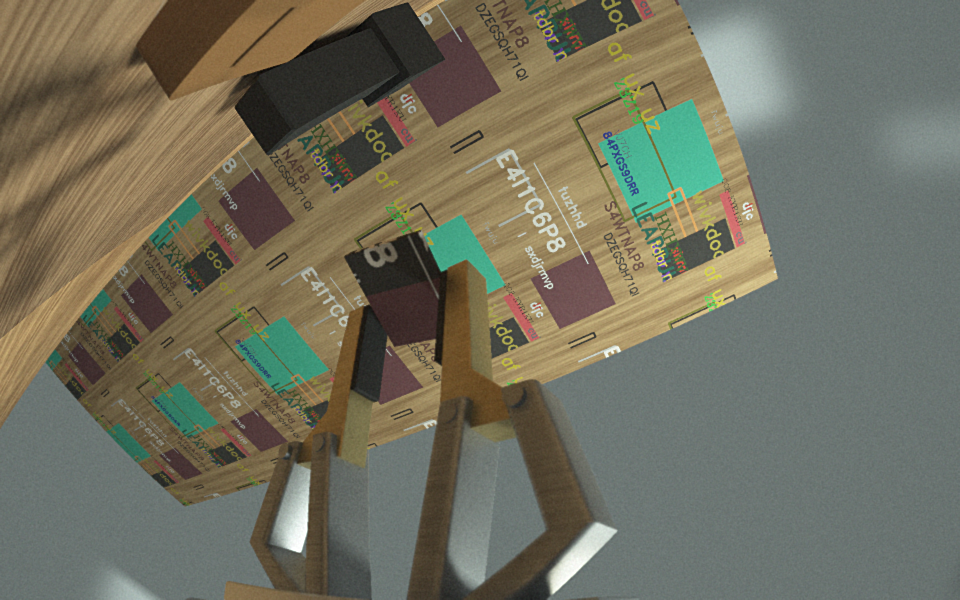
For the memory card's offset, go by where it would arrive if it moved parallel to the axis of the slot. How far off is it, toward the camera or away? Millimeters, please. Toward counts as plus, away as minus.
-2.7 mm
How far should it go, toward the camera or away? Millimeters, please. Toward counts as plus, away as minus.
+2.7 mm
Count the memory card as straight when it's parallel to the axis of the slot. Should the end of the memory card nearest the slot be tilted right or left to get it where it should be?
left
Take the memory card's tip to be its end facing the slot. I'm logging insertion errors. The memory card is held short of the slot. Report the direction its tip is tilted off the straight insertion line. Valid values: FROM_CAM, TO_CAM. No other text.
TO_CAM
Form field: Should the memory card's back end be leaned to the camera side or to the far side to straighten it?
The back end should be leaned 5° to the camera side.
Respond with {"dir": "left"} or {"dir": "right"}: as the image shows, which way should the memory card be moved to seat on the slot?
{"dir": "right"}
